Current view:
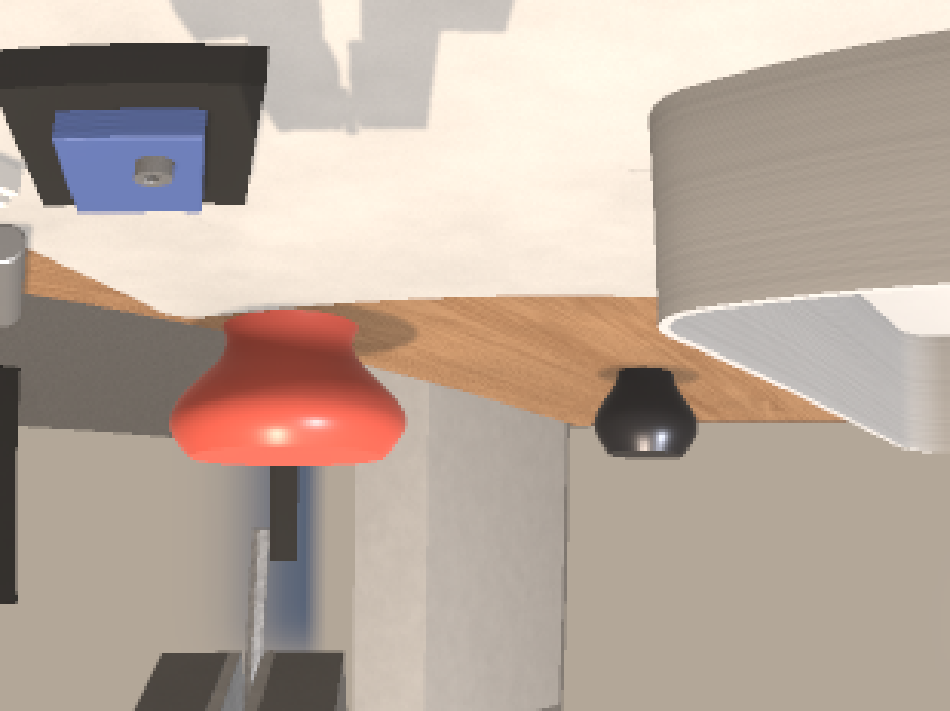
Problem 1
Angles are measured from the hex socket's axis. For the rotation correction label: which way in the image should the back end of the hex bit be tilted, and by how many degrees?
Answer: Right, 3°
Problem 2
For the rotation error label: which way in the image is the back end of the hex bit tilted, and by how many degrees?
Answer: Left, 3°
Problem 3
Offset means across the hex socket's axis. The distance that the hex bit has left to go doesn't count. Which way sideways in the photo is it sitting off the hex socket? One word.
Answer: right
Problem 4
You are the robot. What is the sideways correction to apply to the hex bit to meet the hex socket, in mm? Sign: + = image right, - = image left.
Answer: -23.0 mm
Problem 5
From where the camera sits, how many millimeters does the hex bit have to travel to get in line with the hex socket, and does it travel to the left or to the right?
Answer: 23.0 mm, to the left
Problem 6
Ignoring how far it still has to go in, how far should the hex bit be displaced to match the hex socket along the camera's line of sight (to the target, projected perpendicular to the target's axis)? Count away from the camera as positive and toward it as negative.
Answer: +30.3 mm
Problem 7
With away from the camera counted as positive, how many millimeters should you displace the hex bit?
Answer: 30.3 mm
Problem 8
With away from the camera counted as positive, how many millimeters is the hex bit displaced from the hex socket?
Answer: -30.3 mm
